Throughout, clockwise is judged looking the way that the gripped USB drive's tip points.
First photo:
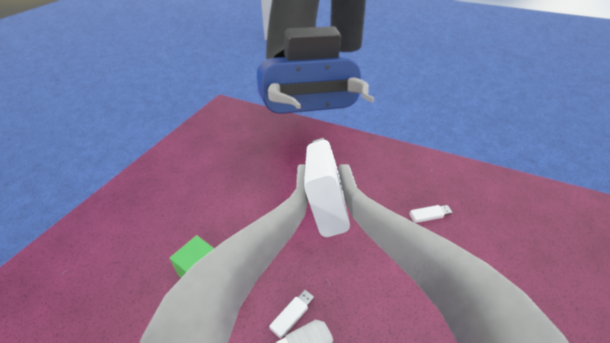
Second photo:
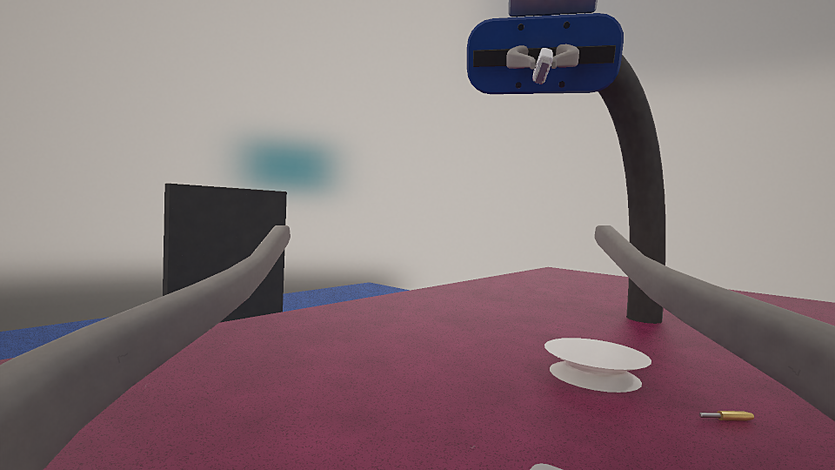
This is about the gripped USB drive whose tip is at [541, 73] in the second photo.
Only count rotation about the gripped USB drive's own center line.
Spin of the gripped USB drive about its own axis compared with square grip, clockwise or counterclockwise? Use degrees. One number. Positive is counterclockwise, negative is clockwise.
+18

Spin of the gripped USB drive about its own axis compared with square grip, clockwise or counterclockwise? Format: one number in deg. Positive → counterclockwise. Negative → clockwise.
+18
